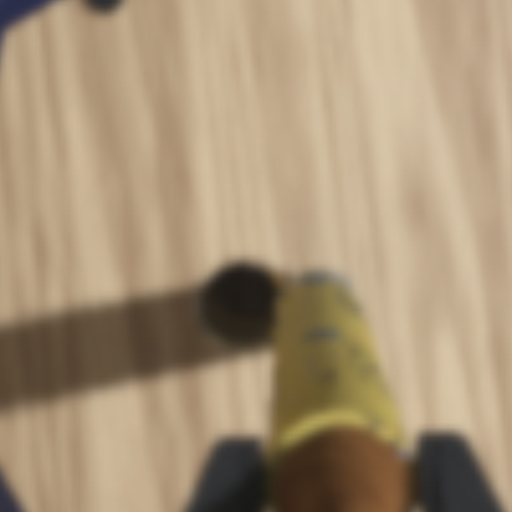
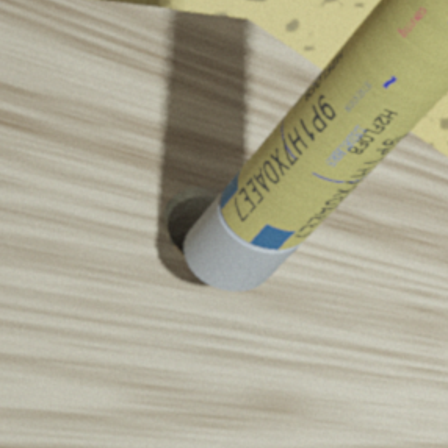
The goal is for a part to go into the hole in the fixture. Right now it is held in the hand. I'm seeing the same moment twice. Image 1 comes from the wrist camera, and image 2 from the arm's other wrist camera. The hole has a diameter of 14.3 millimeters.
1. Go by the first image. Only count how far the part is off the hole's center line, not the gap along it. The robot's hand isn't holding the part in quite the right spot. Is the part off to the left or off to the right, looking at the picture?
It's off to the right.
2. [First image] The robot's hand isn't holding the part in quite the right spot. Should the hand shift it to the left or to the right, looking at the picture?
It should shift it to the left.
